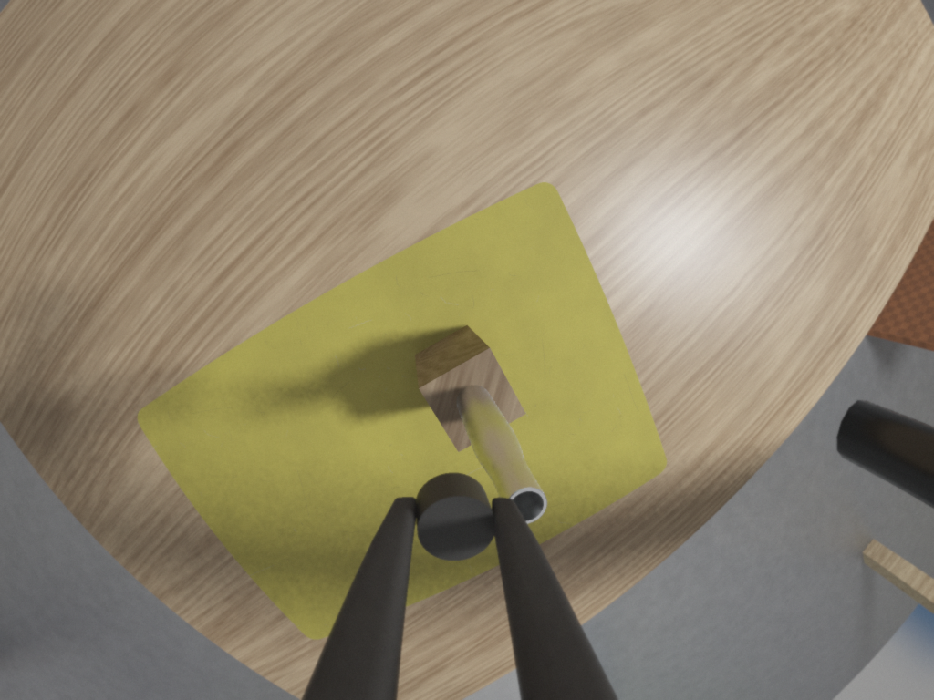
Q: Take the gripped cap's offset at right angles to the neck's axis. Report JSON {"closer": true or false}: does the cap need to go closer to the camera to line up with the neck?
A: {"closer": false}

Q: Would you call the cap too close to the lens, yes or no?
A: Yes

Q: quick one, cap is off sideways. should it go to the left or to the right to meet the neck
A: to the right

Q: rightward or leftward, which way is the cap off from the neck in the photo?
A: leftward
